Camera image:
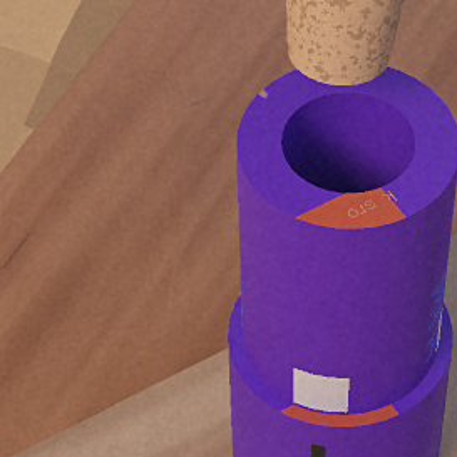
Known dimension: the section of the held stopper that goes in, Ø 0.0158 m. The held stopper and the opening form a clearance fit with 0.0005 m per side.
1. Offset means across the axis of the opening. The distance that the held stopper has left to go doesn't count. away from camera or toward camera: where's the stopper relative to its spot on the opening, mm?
away from camera, 4.2 mm

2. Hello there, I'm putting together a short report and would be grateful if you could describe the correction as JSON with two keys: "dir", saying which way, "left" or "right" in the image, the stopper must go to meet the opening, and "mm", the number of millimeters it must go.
{"dir": "right", "mm": 1.6}

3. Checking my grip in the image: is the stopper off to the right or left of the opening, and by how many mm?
Left, 1.6 mm

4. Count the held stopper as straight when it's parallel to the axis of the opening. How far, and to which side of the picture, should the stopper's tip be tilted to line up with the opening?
3.1° to the right

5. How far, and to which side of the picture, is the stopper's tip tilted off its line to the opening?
3.1° to the left

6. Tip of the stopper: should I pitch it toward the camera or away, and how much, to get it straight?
Away, 5.9°

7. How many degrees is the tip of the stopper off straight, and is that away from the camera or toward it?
5.9°, toward the camera
